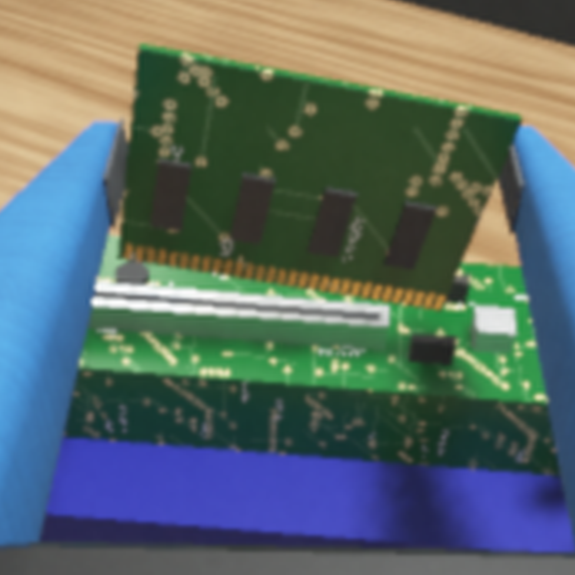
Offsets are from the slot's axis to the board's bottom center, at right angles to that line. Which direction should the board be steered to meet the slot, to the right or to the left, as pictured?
It should be steered to the left.

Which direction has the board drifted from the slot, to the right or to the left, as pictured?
It has drifted to the right.

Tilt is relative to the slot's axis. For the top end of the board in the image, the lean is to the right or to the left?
right

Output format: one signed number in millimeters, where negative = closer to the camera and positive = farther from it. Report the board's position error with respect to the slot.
-6.6

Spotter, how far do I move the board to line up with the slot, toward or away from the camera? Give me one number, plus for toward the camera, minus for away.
-6.6 mm

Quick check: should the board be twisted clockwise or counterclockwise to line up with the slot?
clockwise
